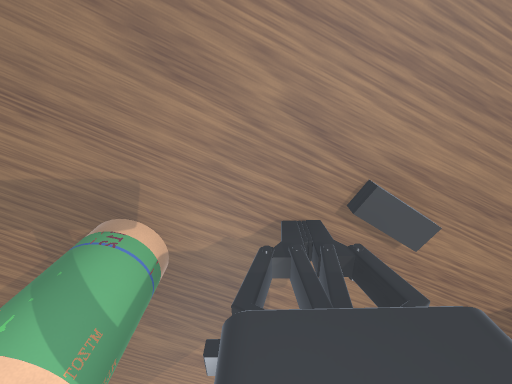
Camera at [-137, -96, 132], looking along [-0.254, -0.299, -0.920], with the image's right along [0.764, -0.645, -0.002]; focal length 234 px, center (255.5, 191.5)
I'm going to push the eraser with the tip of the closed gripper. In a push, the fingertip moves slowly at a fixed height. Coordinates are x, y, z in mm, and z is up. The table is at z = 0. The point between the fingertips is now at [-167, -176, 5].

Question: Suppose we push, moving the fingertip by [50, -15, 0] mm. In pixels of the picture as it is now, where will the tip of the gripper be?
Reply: [382, 199]

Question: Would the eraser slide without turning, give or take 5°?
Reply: No

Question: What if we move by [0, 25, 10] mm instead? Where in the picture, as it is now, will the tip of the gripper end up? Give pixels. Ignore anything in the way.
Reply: [277, 209]

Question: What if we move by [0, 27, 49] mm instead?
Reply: [281, 249]

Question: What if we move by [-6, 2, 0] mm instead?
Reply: [291, 232]

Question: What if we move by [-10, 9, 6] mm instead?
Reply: [280, 234]

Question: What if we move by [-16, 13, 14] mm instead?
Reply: [268, 243]

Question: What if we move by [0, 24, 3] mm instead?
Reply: [277, 205]
